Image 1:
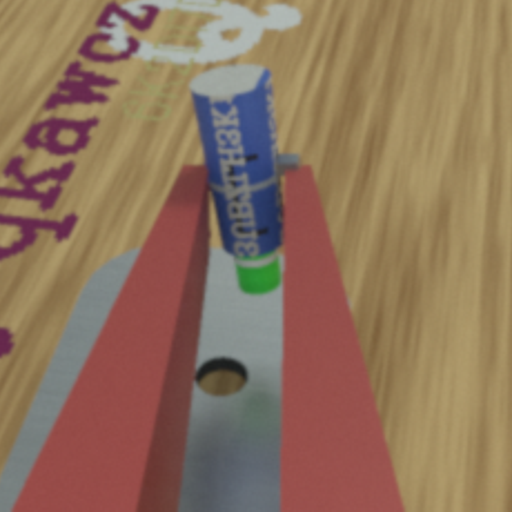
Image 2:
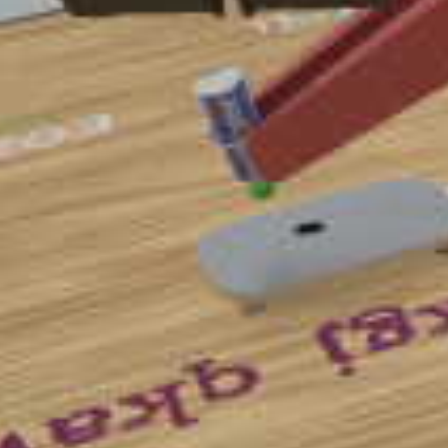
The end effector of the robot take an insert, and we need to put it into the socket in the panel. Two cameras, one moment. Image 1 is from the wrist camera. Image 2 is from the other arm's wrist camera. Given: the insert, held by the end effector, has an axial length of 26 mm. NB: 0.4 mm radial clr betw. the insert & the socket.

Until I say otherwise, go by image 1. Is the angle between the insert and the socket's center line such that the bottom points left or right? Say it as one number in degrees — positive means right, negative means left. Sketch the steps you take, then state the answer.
Bottom at (260,283)
20 mm back along its center line: (237,128)
If it were straight, that would be at (258,144)
The difference has a component of 20.6 px left
At about 8.82 px/mm, that's 20.6 / 8.82 = 2.3 mm
Its rear end leans asin(2.3 / 20) = 7° that way, so its bottom points right
Answer: 7
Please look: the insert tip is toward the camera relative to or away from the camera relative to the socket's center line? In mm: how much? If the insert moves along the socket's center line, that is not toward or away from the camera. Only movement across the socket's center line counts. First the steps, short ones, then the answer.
Image 1: bottom at (260,283), socket at (221,376)
Image 2: bottom at (263,192), socket at (309,228)
Let g be the gap along the axis, d the offset away from image 1's camera, and s the offset to the right in image 1
s ≈ 4.8 mm
In image 1 it looks 10.1 mm out along the axis: 0.71 g + 0.71 d - 0.01 s = 10.1
In image 2 it looks 8.6 mm out along the axis: 0.92 g - 0.16 d + 0.37 s = 8.6
Solving: g = 8.4 mm, d = 5.9 mm
Answer: 5.9 mm away
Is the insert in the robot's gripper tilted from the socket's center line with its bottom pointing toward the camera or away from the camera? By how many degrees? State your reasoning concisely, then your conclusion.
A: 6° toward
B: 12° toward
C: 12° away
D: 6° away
Bottom at (260,283)
20 mm back along its center line: (237,128)
If it were straight, that would be at (258,144)
The difference has a component of 21.6 px away from the camera
At about 5.18 px/mm, that's 21.6 / 5.18 = 4.2 mm
Its rear end leans asin(4.2 / 20) = 12° that way, so its bottom points toward the camera
Answer: B
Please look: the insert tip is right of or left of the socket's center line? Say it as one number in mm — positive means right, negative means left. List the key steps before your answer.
Bottom at (260,283), socket at (221,376)
Gap along the axis ≈ 8.5 mm
Pushed straight in, it lands at (261,338)
Its miss has a component of 40.0 px right
Scale that way ≈ 8.39 px/mm
Offset = 40.0 / 8.39 = 4.8 mm
Answer: 4.8
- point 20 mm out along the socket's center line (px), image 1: (217,241)
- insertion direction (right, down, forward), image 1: [0.00, 0.90, 0.43]
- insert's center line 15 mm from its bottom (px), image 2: (237,129)
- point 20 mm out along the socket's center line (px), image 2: (290,133)
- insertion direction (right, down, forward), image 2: [0.15, 0.91, 0.38]
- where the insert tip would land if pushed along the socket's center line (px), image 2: (271,232)
